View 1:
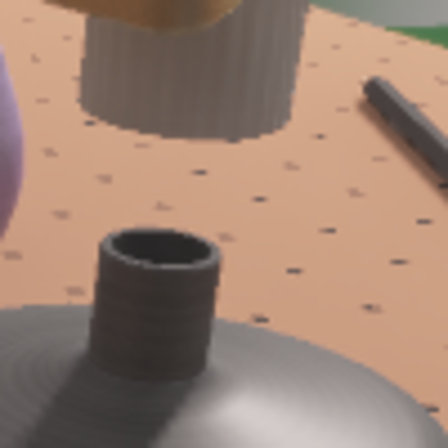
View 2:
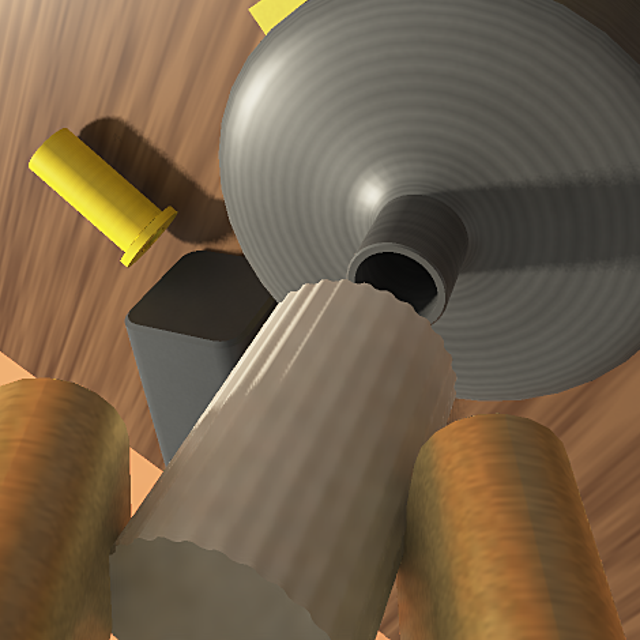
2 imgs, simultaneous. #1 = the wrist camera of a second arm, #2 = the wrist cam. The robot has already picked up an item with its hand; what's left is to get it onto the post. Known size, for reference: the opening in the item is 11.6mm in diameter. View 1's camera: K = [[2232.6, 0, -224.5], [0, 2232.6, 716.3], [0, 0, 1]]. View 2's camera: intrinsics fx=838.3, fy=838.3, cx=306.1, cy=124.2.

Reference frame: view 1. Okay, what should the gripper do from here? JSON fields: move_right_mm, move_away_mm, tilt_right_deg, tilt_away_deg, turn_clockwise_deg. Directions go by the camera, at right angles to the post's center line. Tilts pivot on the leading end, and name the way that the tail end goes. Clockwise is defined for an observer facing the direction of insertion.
{"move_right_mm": -0.3, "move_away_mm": 0.2, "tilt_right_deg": 0, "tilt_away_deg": 0, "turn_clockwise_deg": 0}
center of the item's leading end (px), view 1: (183, 108)
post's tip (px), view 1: (161, 247)
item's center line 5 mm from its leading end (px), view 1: (191, 46)
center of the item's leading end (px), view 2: (358, 363)
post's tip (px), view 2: (395, 288)
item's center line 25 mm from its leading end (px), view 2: (227, 626)
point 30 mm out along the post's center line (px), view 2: (273, 540)
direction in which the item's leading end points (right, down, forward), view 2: [0.37, -0.40, 0.84]
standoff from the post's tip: 11.7 mm
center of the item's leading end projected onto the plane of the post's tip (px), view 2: (396, 286)
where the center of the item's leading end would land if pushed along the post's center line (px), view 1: (164, 248)

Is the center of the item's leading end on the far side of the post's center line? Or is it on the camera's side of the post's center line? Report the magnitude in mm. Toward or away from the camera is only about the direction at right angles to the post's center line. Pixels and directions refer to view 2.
camera's side, 0.3 mm

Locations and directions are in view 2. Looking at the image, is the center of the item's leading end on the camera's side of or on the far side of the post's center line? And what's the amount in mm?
camera's side, 0.3 mm
